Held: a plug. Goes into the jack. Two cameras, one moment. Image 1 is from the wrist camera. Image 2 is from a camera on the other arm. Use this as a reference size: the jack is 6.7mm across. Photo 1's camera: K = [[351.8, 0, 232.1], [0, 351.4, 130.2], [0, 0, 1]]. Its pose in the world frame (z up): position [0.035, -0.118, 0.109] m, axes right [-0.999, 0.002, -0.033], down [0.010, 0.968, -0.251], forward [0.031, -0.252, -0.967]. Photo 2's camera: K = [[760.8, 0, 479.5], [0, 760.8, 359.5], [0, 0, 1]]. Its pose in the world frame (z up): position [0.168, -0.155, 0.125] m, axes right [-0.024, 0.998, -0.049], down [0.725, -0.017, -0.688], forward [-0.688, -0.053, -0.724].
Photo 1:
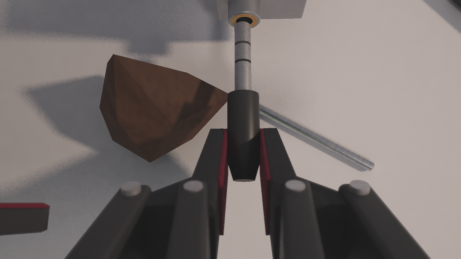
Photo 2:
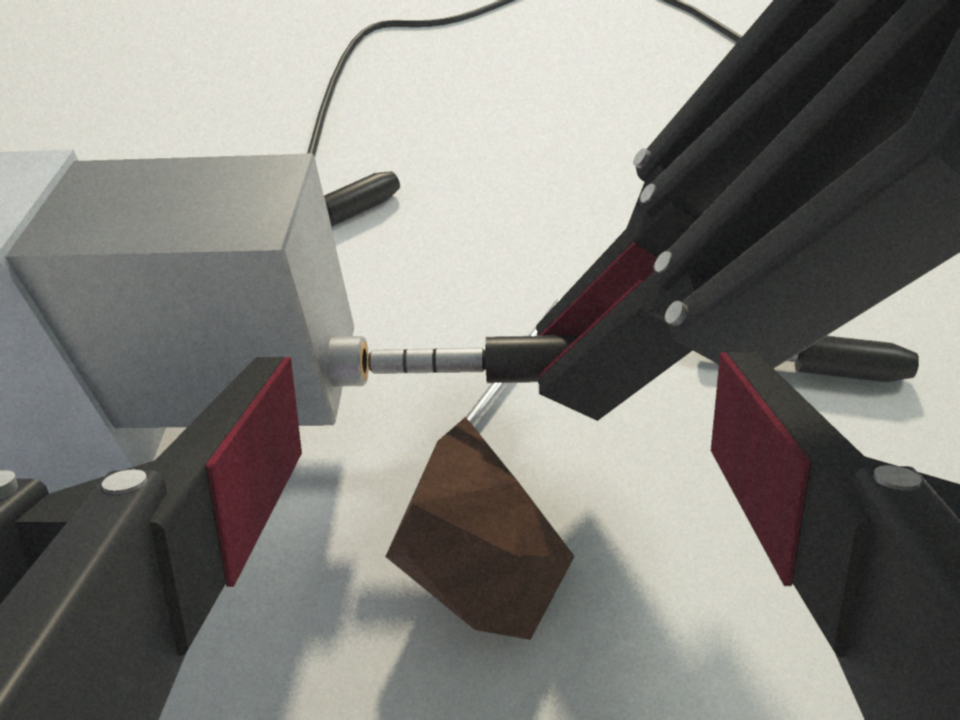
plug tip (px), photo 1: (242,24)
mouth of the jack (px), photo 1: (244,21)
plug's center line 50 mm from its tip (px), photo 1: (243,147)
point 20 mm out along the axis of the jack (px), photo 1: (244,67)
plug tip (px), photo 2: (369,361)
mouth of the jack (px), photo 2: (364,360)
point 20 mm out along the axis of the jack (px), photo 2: (441,359)
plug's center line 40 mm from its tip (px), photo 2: (525,359)
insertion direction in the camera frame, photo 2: [-1.00, 0.02, 0.05]
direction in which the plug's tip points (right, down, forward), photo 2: [-1.00, 0.02, 0.05]
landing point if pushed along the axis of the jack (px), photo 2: (363,361)
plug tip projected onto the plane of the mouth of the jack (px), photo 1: (242,20)
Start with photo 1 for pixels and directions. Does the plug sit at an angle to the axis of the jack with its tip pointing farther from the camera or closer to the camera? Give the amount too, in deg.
0°
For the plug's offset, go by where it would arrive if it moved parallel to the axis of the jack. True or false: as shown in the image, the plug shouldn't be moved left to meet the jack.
True
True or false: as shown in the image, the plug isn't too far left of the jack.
False
